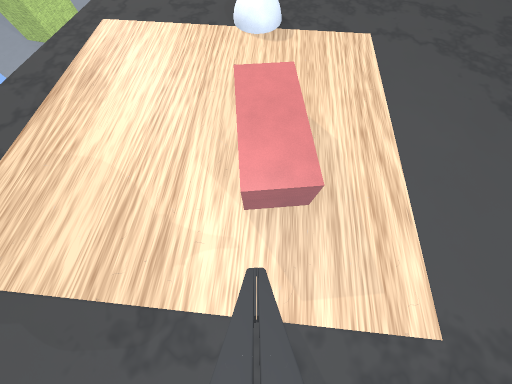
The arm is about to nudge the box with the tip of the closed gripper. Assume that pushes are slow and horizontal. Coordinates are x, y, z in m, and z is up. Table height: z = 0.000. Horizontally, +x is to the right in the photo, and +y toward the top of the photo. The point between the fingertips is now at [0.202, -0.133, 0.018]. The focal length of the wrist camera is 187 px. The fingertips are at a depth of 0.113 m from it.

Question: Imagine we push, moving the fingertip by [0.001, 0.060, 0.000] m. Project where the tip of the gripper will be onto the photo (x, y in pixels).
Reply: [257, 180]

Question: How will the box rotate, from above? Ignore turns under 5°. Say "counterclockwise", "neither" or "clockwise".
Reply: neither
